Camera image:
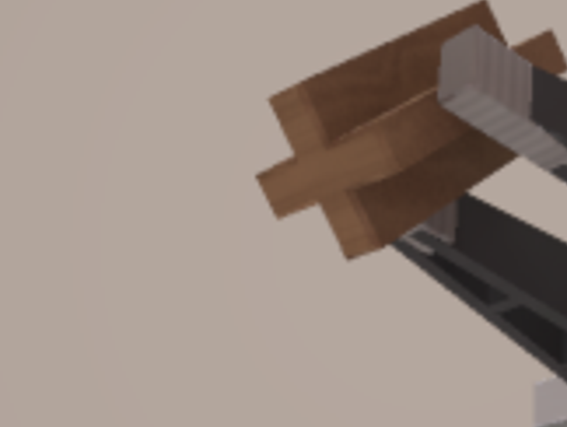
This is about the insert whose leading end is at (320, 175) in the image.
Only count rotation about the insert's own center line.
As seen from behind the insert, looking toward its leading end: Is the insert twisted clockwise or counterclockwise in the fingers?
Counterclockwise
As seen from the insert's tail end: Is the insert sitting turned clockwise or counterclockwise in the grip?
Counterclockwise
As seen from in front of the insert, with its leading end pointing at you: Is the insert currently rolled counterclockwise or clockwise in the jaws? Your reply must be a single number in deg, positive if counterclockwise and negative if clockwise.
-4
